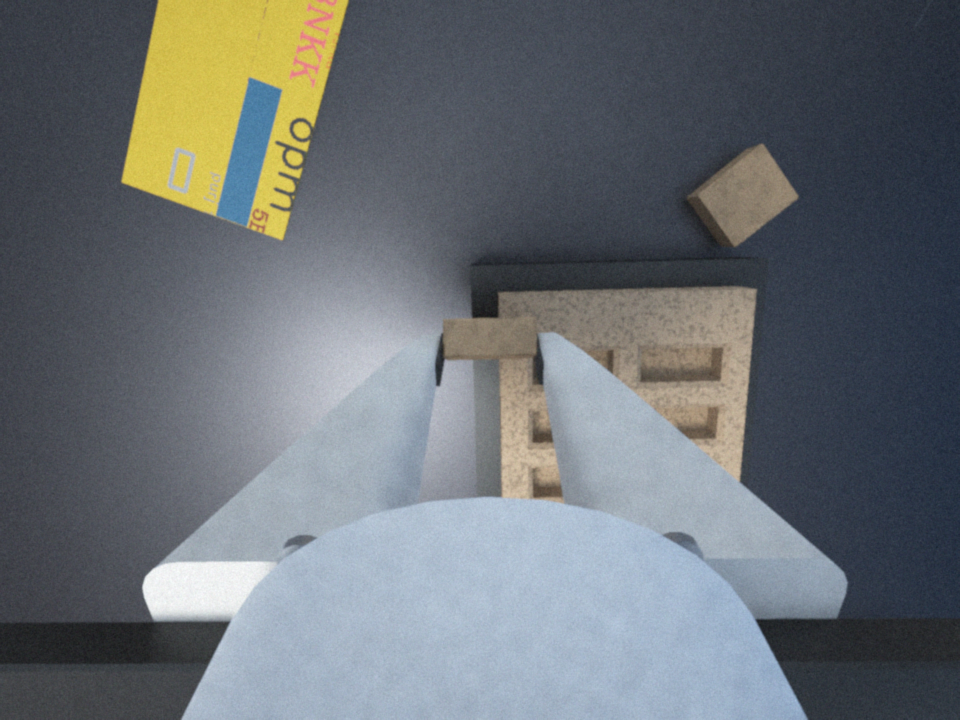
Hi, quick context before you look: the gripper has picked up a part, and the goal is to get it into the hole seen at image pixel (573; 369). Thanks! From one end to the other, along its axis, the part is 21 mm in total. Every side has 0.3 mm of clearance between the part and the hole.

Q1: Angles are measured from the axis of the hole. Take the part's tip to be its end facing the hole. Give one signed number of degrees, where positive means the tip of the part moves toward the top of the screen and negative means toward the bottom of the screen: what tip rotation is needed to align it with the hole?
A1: 15

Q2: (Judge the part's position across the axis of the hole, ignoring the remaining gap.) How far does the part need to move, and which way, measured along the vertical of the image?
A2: 8 mm toward the bottom

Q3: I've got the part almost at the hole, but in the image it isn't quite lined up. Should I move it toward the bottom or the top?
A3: bottom

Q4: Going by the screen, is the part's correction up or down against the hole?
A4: The correction is down on the screen.

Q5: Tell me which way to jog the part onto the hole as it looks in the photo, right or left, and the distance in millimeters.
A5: Right, 26 millimeters
